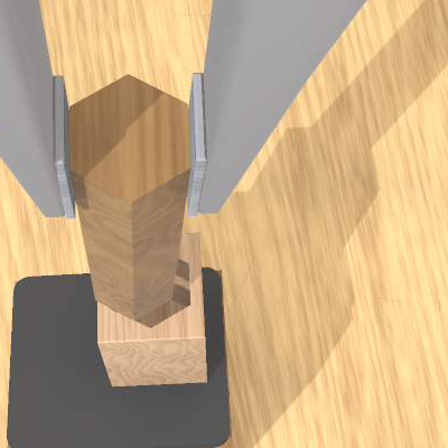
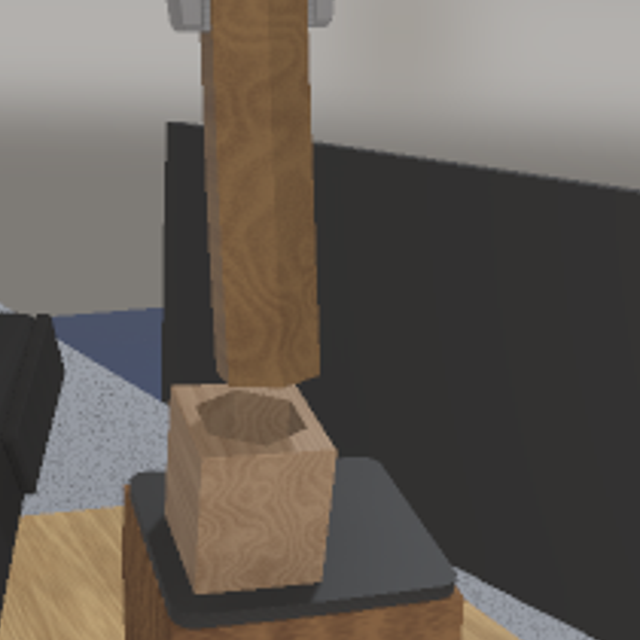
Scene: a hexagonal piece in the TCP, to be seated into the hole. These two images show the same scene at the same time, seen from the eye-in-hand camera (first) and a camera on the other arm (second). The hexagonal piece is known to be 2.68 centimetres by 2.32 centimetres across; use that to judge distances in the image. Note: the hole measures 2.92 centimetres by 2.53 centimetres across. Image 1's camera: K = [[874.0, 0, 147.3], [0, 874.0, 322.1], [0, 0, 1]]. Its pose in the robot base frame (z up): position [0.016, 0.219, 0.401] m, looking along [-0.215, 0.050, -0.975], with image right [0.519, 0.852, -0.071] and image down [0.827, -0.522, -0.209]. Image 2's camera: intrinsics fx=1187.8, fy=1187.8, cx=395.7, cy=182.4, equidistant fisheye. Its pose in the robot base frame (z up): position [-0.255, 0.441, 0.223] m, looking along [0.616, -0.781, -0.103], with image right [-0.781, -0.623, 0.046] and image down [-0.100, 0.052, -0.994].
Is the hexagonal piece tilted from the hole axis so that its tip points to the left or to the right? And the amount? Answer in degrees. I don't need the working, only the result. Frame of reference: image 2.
right, 7.7 deg
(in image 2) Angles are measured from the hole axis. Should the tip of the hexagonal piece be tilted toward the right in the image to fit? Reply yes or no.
no
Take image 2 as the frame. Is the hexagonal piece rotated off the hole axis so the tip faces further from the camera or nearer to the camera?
nearer
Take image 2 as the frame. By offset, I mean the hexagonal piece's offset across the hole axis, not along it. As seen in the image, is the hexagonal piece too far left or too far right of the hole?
Too far right
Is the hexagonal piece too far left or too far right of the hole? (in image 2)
right
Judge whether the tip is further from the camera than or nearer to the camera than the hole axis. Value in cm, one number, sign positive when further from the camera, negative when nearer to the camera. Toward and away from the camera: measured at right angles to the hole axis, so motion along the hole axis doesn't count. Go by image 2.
0.36
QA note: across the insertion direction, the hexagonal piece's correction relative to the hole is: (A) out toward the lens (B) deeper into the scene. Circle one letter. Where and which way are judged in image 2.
A
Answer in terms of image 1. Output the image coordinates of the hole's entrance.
(149, 285)
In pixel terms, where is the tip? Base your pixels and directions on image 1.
(133, 278)
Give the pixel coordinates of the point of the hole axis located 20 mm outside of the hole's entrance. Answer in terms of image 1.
(144, 255)
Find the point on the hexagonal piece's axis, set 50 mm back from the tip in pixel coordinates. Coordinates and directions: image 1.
(131, 222)
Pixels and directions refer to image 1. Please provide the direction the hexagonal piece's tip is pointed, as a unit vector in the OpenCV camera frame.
[-0.01, 0.23, 0.97]
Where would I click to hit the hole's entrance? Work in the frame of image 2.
(250, 416)
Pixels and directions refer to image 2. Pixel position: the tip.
(267, 372)
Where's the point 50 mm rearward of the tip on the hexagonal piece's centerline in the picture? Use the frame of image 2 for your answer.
(258, 173)
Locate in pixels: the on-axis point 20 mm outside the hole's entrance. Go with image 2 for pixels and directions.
(256, 345)
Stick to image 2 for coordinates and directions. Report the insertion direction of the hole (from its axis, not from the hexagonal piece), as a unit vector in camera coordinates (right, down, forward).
[-0.12, 0.95, 0.29]
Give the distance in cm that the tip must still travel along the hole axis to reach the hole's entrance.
1.09 cm
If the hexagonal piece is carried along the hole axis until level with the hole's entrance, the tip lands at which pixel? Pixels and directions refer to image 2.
(264, 411)
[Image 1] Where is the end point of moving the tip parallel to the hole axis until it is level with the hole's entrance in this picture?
(136, 293)
